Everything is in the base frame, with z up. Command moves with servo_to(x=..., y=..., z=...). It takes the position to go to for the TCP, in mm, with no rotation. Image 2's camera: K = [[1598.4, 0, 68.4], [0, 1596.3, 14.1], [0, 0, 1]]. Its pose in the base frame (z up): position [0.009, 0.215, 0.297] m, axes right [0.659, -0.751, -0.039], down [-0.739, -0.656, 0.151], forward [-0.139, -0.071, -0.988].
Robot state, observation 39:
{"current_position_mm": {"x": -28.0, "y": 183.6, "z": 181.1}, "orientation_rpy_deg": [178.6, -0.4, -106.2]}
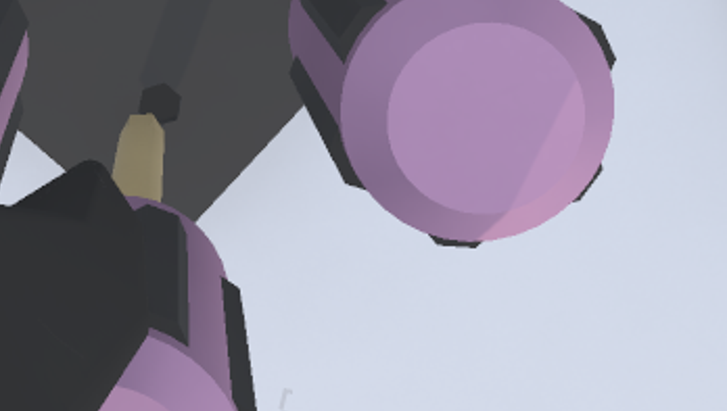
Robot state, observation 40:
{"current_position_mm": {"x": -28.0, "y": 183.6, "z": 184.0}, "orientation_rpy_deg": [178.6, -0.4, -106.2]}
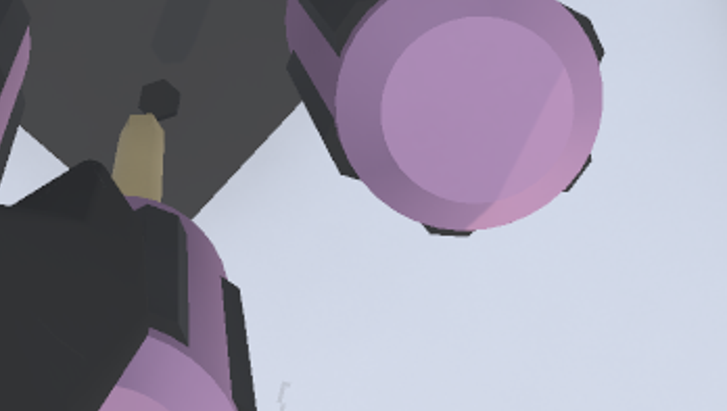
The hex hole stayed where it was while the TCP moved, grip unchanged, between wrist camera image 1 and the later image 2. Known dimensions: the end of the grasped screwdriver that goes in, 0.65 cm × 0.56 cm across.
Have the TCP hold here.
servo_to(x=-28.0, y=183.6, z=184.0)
